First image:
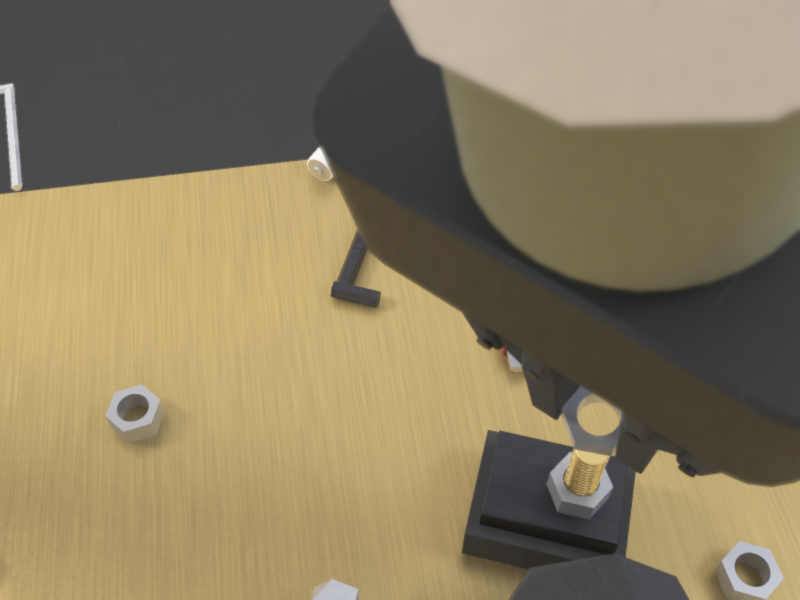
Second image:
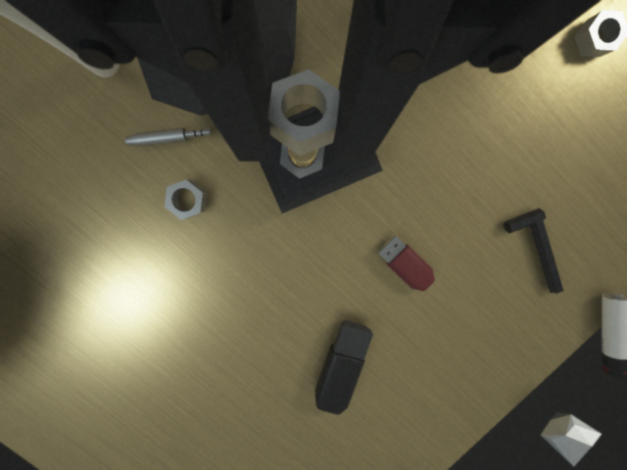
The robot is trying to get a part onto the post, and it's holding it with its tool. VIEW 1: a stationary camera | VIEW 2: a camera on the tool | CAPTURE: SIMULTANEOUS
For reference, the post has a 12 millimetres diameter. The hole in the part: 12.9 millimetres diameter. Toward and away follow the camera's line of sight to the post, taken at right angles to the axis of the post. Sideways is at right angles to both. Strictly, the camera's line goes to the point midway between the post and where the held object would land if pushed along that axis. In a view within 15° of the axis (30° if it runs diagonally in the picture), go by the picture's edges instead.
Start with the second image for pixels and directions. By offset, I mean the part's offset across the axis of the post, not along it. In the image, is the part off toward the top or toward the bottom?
Top
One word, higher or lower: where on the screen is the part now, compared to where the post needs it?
higher
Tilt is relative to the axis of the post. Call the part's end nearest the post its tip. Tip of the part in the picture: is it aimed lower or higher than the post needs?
lower
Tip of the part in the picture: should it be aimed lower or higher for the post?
higher
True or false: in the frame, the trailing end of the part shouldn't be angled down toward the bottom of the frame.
False
